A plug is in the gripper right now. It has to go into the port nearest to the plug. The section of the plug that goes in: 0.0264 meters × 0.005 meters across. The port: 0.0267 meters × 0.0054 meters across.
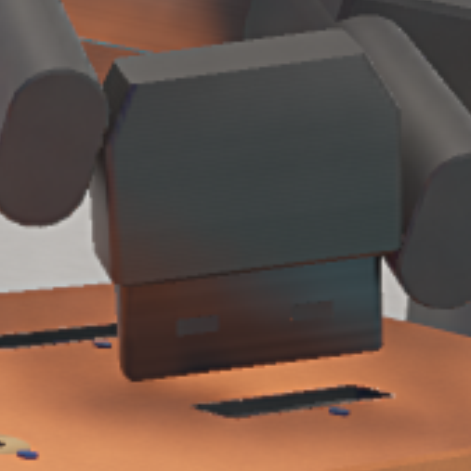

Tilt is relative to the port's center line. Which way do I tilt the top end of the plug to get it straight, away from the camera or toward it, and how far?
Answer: Away from the camera, 13 degrees
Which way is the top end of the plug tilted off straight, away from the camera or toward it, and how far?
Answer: Toward the camera, 13 degrees
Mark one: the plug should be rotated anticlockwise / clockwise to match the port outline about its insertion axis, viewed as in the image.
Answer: anticlockwise
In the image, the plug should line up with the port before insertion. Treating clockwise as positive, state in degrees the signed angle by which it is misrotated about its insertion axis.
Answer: +36°
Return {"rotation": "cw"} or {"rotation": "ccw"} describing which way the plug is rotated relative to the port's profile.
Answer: {"rotation": "cw"}
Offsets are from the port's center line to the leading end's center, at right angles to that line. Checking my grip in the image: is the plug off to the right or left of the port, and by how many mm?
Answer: Left, 4.8 mm
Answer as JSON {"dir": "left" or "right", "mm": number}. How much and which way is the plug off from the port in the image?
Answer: {"dir": "left", "mm": 4.8}
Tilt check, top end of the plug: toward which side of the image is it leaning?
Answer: Left
